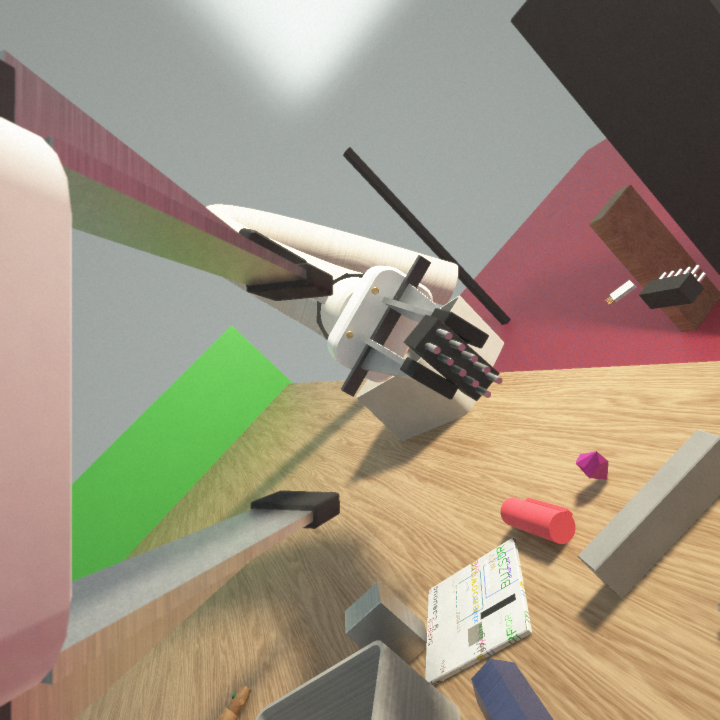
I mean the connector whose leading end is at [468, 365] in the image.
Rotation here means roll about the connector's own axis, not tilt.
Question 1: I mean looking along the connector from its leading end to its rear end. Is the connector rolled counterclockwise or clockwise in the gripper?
clockwise
